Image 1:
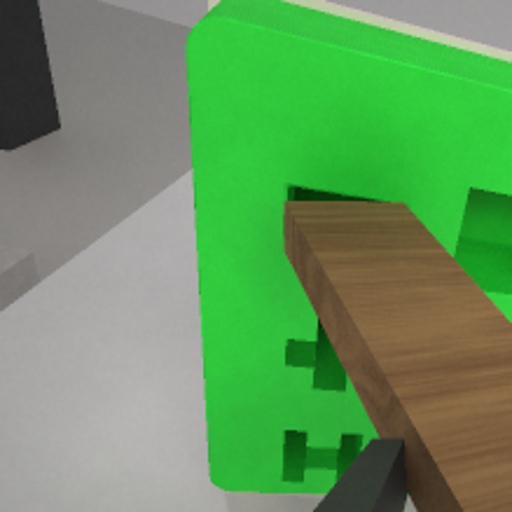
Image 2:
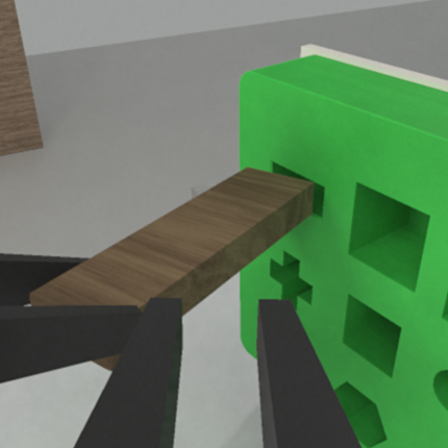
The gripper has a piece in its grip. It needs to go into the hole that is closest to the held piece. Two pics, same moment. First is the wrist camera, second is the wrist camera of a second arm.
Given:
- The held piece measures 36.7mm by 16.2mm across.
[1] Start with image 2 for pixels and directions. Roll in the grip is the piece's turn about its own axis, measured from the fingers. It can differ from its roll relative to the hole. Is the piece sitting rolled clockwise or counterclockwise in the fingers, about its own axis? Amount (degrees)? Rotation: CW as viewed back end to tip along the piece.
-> clockwise, 14°

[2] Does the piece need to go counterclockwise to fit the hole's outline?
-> No

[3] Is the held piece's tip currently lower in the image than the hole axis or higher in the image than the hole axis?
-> higher

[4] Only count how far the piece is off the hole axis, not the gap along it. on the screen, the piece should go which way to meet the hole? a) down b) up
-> a

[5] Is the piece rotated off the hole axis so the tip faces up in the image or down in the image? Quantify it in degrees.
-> up, 8°

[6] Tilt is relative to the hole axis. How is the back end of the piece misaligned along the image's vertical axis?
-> Tilted down

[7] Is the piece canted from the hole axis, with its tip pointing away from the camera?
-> yes

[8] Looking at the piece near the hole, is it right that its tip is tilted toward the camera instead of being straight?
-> No

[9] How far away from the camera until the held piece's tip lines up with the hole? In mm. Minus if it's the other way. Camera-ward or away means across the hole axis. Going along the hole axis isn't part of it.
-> 1.0

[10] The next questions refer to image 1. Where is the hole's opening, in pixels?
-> (346, 221)

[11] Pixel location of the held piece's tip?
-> (344, 224)

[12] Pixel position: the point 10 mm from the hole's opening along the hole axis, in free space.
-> (346, 234)

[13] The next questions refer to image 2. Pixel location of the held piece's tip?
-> (280, 189)

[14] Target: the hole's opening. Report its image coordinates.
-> (295, 189)

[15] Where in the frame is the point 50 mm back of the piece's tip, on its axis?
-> (220, 229)

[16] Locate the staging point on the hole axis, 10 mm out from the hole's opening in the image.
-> (280, 195)

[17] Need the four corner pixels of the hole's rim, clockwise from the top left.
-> (271, 162), (323, 188), (320, 218), (270, 190)

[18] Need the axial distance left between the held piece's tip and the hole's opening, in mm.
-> 9.1 mm

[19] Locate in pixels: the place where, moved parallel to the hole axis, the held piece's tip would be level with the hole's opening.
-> (294, 183)

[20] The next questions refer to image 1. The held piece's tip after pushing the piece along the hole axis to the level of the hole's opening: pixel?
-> (344, 212)
